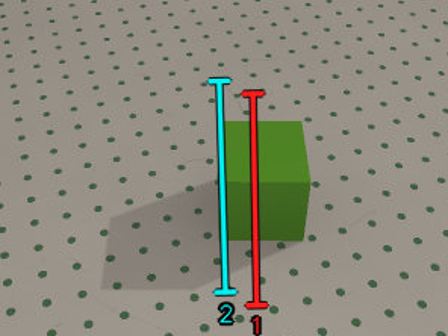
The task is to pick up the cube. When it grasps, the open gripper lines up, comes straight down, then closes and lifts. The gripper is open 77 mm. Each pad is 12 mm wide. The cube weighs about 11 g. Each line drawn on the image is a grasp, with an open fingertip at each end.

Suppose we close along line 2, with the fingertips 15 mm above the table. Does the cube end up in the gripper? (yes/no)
yes
